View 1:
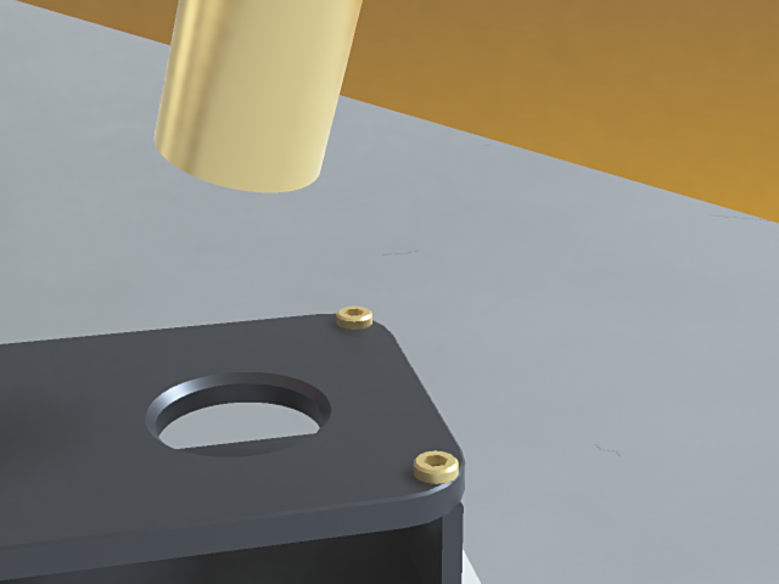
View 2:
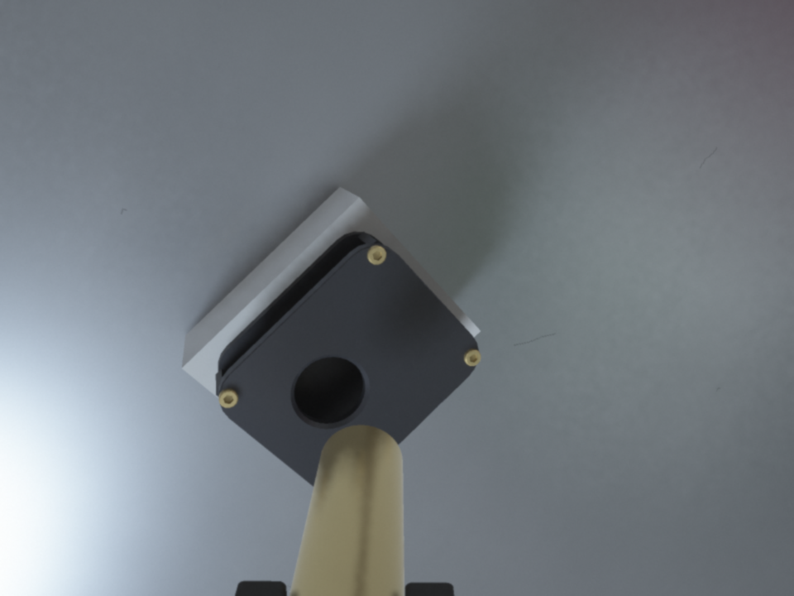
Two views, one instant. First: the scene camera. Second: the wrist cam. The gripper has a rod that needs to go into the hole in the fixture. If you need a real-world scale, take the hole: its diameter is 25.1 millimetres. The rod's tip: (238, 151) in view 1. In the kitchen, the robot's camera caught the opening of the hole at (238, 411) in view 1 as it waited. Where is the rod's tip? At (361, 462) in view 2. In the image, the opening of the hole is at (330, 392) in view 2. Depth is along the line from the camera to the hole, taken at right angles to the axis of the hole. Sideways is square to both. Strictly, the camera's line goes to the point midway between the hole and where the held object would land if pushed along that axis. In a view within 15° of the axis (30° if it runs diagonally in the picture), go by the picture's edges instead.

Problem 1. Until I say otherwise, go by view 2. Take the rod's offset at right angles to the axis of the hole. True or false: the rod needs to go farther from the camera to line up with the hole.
False
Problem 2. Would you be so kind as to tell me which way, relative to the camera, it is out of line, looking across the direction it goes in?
Away from the camera
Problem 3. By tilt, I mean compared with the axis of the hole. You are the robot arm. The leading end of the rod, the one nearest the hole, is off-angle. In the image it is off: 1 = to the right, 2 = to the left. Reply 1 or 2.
1
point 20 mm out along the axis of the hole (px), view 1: (232, 288)
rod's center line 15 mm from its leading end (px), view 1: (258, 55)
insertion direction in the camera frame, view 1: [0.00, 0.93, 0.37]
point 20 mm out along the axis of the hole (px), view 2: (342, 417)
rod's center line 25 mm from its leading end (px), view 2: (356, 513)
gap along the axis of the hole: 38.9 mm
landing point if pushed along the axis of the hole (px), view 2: (336, 406)
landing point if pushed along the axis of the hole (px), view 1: (248, 394)
